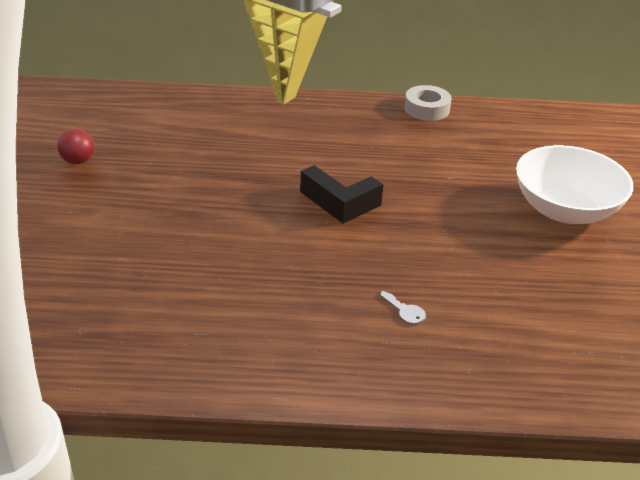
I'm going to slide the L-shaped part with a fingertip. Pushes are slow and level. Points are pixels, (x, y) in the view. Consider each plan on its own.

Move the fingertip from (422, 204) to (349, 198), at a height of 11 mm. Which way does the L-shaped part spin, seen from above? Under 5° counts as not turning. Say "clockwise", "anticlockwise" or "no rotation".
anticlockwise

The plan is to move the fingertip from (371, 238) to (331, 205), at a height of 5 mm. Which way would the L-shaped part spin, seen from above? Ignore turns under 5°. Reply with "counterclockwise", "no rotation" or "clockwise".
clockwise

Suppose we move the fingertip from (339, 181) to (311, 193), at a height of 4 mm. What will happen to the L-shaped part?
It slides, and turns counterclockwise by about 35° (seen from above).

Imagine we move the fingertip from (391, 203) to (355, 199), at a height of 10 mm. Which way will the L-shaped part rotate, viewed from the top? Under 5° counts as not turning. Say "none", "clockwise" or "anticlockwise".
anticlockwise

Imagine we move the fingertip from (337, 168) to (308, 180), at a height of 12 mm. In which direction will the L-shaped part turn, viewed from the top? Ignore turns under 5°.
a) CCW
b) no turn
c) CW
a

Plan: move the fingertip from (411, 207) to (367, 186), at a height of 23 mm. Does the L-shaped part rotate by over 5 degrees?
Yes.
